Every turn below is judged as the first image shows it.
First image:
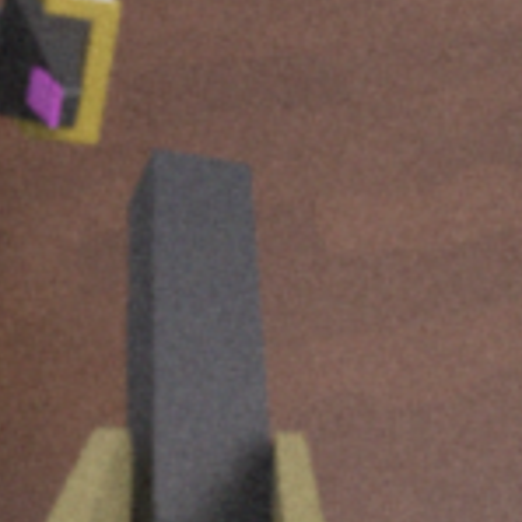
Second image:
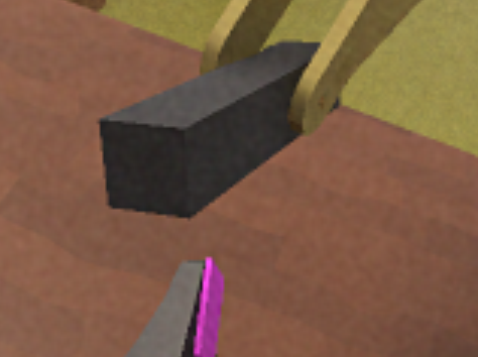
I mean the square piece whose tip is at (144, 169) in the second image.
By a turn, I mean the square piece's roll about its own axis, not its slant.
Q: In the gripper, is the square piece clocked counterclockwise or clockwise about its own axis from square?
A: Clockwise

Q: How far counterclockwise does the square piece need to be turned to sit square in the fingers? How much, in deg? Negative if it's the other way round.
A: 20

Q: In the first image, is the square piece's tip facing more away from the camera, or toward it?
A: Away
